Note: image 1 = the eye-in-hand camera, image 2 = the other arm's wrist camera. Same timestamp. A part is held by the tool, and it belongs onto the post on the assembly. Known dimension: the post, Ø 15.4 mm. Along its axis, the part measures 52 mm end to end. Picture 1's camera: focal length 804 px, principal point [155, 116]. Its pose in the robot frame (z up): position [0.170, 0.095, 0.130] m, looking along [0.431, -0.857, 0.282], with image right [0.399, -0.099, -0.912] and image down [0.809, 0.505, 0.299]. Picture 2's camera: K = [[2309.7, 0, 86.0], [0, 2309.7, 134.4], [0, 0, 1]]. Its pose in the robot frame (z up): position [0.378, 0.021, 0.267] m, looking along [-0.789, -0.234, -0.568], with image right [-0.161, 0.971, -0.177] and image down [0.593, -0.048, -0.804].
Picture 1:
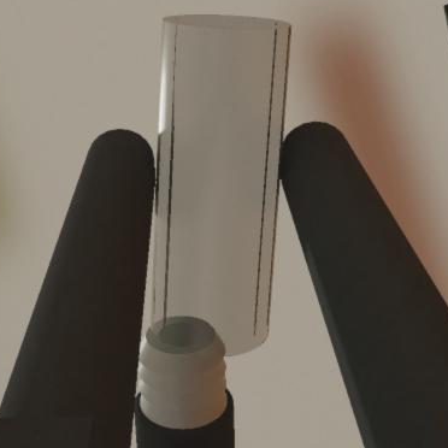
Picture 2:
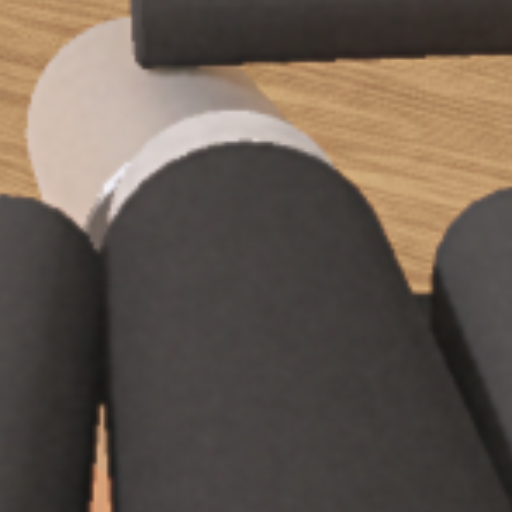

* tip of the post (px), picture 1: [180, 334]
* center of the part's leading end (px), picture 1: [209, 327]
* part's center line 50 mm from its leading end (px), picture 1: [225, 36]
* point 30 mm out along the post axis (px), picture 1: [172, 170]
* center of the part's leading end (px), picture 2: [225, 278]
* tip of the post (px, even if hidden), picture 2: [225, 211]
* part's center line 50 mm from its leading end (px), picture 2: [143, 134]
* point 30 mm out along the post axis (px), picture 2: [195, 92]
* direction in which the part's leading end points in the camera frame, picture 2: [0.08, 0.19, -0.98]
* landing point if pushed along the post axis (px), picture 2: [226, 284]
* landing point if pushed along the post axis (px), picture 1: [209, 333]
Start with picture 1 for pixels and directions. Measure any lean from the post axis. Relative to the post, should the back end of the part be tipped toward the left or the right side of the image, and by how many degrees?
Toward the left side, 5 degrees
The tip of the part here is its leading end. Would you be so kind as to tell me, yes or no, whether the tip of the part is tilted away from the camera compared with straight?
No
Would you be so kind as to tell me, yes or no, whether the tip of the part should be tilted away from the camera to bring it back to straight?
Yes
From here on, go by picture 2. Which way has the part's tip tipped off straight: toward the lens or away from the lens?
Toward the lens, by 4°.
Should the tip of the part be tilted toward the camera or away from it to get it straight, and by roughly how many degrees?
Away from the camera, 4°
